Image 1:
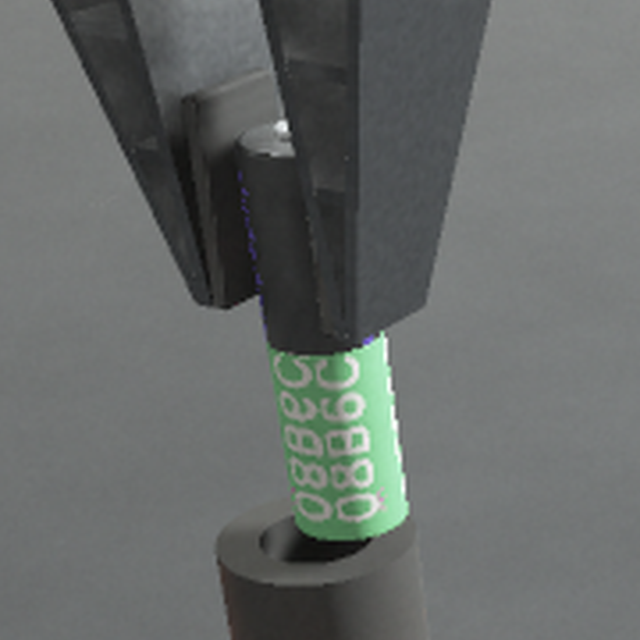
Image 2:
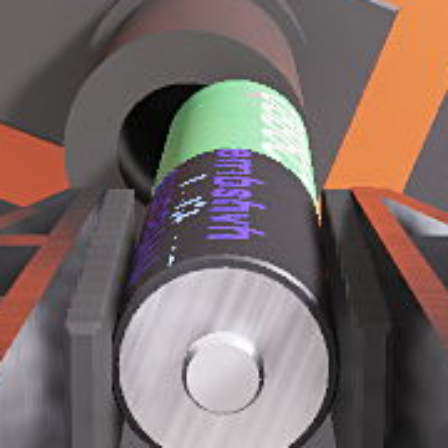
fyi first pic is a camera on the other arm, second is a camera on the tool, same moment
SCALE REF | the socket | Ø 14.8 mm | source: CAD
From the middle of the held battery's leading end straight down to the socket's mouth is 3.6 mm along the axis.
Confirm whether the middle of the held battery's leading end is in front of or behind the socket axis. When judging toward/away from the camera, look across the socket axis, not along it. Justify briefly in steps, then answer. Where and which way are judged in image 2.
Image 2: tip at [237, 148], socket at [187, 152]
Image 1: tip at [352, 517], socket at [316, 537]
Let g be the gap along the axis, d the offset away from image 2's camera, and s the offset to the right in image 2
s ≈ 5.1 mm
In image 2 it looks -1.1 mm out along the axis: 0.27 g + 0.96 d - 0.07 s = -1.1
In image 1 it looks 2.0 mm out along the axis: 0.89 g - 0.31 d - 0.34 s = 2.0
Solving: g = 3.6 mm, d = -1.8 mm
Answer: In front

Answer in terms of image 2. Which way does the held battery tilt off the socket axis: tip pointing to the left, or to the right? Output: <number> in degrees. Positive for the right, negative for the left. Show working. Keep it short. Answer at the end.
Tip at [237, 148]
50 mm back along its center line: [223, 368]
If it were straight, that would be at [235, 368]
The difference has a component of 11.5 px to the left
At about 16.33 px/mm, that's 11.5 / 16.33 = 0.7 mm
Its back end leans asin(0.7 / 50) = 1° that way, so its tip points to the right
Answer: 1
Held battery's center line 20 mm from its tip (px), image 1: [330, 374]
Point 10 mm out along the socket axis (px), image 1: [306, 468]
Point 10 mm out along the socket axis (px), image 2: [182, 180]
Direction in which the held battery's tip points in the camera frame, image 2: [0.02, -0.14, 0.99]
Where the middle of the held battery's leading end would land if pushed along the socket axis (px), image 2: [237, 139]
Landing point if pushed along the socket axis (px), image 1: [355, 541]

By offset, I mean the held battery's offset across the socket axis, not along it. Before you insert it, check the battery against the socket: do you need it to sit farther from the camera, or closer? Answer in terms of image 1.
Farther

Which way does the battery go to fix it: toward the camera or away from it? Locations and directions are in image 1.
Away from the camera, 2.5 mm.
